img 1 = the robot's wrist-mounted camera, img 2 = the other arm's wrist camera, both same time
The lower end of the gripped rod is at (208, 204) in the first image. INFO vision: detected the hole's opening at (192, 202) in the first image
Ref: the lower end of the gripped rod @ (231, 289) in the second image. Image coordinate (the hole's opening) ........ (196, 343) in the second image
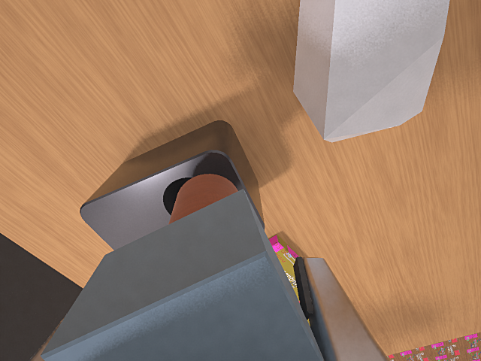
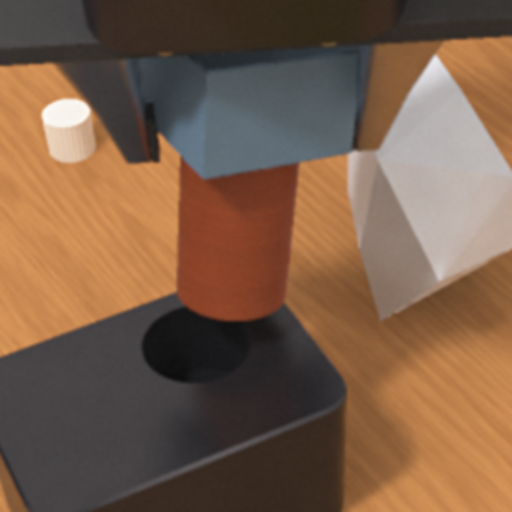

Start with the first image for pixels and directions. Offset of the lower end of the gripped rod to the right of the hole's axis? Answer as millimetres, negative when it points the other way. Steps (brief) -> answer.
Tip at (208, 204), hole at (192, 202)
Gap along the axis ≈ 12.0 mm
Pushed straight in, it lands at (211, 190)
Its miss has a component of 16.0 px to the right
Scale that way ≈ 1.94 px/mm
Offset = 16.0 / 1.94 = 8.2 mm
Final answer: 8.2
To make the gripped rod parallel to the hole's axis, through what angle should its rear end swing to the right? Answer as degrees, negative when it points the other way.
-4
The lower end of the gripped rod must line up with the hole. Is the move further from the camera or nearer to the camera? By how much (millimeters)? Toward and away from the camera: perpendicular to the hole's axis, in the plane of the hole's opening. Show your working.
The first image: tip at (208, 204), hole at (192, 202)
The second image: tip at (231, 289), hole at (196, 343)
Let g be the gap along the axis, d the offset away from the first image's camera, and s the offset to the right in the first image
s ≈ 8.2 mm
In the first image it looks -1.1 mm out along the axis: 0.6 g + 0.8 d - 0.04 s = -1.1
In the second image it looks 13.3 mm out along the axis: 0.71 g - 0.66 d - 0.23 s = 13.3
Solving: g = 12.1 mm, d = -10.0 mm
Final answer: 10.0 mm further
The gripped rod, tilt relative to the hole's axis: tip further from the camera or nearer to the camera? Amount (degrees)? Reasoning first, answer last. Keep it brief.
Tip at (208, 204)
50 mm back along its center line: (209, 286)
If it were straight, that would be at (190, 309)
The difference has a component of 21.9 px nearer to the camera
At about 2.24 px/mm, that's 21.9 / 2.24 = 9.8 mm
Its rear end leans asin(9.8 / 50) = 11° that way, so its tip points further from the camera
Final answer: 11° further
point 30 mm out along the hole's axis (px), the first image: (180, 244)
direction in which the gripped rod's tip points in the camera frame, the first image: [-0.13, -0.35, 0.93]
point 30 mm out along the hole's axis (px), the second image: (187, 259)
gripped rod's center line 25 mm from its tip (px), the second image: (236, 206)
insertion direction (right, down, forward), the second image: [0.06, 0.63, 0.77]
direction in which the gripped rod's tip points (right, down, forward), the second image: [-0.05, 0.76, 0.65]
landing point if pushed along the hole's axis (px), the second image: (233, 321)
